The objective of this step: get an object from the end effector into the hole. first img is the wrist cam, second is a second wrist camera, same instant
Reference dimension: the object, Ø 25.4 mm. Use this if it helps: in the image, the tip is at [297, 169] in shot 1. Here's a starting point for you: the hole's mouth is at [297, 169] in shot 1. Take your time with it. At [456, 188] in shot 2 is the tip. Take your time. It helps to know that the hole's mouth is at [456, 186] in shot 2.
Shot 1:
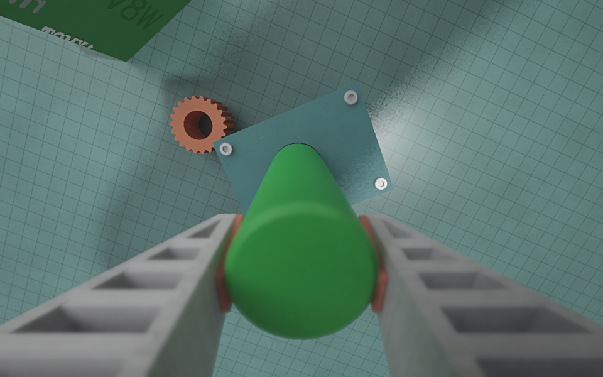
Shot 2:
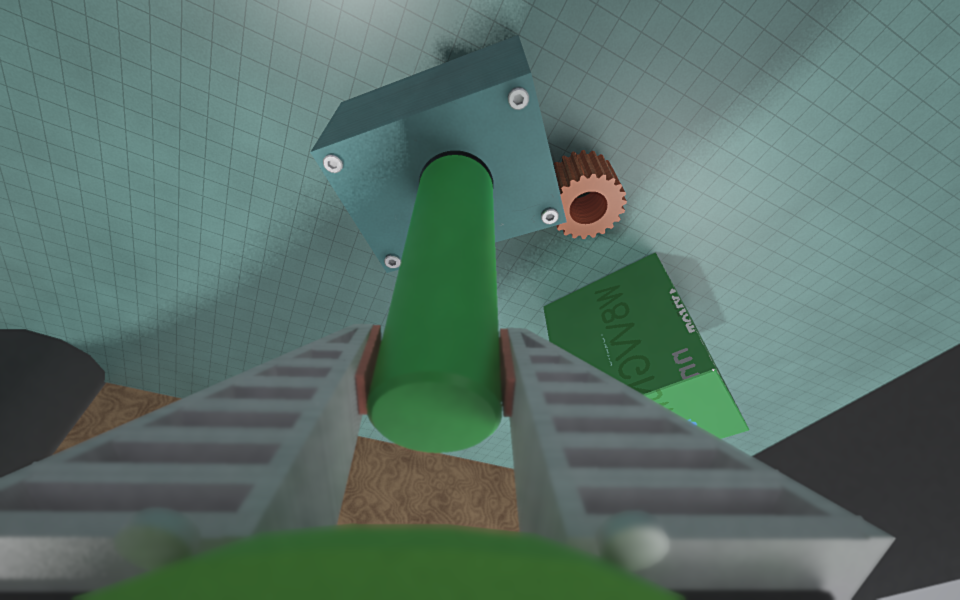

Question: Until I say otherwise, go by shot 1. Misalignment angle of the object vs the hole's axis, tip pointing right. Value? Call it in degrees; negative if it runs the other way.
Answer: -1

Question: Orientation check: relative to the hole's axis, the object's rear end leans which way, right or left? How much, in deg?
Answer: Right, 1 deg

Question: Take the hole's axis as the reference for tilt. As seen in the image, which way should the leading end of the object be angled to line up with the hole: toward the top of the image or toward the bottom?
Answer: bottom

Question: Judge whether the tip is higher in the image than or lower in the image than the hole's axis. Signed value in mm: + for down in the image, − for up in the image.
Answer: -0.2
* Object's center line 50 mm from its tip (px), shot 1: [299, 200]
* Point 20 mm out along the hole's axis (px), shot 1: [297, 176]
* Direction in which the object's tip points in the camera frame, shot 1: [-0.02, -0.24, 0.97]
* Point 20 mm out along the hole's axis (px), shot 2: [454, 217]
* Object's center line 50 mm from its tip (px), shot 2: [447, 278]
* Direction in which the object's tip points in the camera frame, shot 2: [0.00, -0.65, 0.76]
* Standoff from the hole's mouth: 1.5 mm
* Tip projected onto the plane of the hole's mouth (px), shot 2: [456, 186]
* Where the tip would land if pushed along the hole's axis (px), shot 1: [297, 168]

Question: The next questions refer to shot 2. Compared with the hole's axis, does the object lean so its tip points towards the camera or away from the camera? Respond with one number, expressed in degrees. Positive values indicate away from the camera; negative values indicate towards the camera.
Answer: 2

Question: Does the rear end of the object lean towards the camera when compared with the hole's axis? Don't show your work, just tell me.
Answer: Yes

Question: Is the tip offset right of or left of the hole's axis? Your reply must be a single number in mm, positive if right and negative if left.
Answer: 0.1
